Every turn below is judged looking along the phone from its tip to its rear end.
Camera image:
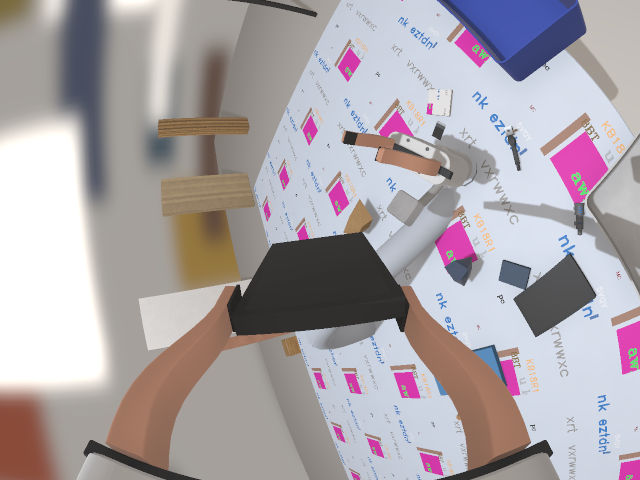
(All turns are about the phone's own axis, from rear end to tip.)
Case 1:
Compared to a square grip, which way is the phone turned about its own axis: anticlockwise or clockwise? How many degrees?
8° clockwise
